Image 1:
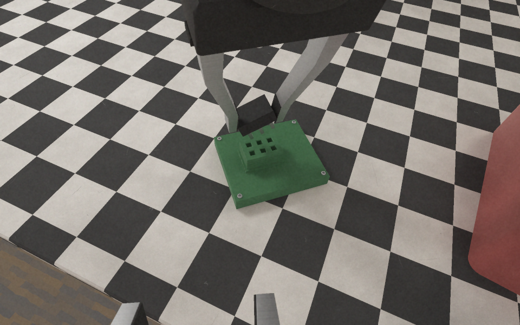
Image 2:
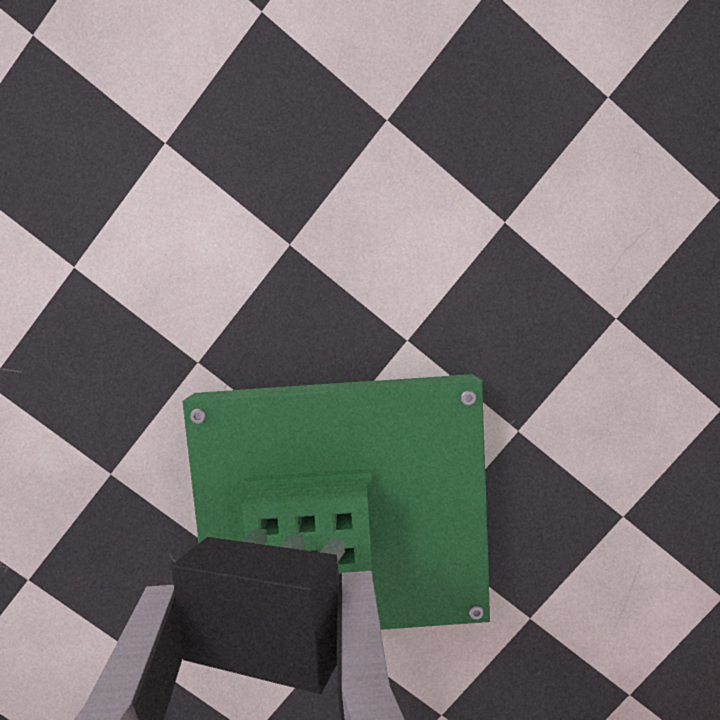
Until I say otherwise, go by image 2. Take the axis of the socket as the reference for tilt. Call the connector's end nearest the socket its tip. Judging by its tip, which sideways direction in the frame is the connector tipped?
Right

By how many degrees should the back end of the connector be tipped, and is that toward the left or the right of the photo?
20°, toward the right.

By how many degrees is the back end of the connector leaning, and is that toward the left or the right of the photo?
20°, toward the left.

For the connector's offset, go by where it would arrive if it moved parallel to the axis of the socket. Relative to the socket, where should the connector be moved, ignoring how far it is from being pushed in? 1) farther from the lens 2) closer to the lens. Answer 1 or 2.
1

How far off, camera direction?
6.1 mm too close to the camera.

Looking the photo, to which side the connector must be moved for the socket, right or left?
Right

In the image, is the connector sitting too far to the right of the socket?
No

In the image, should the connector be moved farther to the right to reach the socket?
Yes

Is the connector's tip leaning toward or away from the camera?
It's leaning toward the camera.

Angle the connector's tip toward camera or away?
away
